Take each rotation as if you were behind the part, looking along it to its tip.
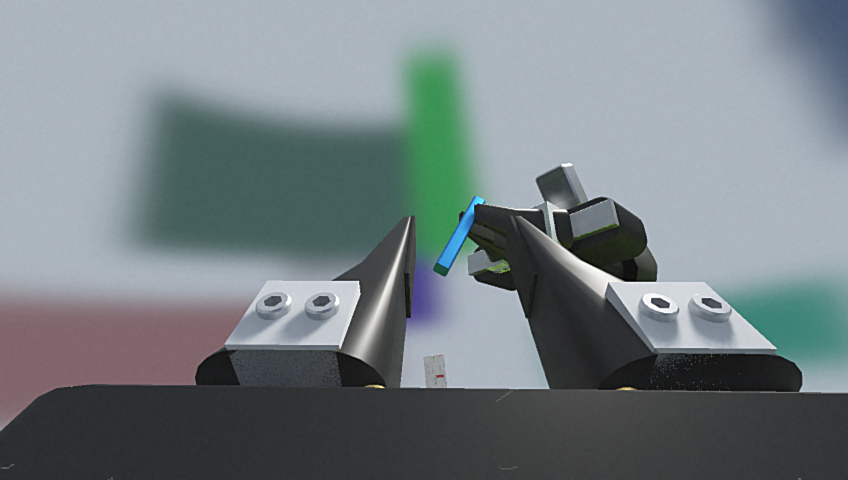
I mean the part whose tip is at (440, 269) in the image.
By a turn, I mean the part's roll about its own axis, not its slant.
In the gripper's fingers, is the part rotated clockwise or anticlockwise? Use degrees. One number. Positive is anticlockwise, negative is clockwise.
-28

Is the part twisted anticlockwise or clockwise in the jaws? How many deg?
28° clockwise
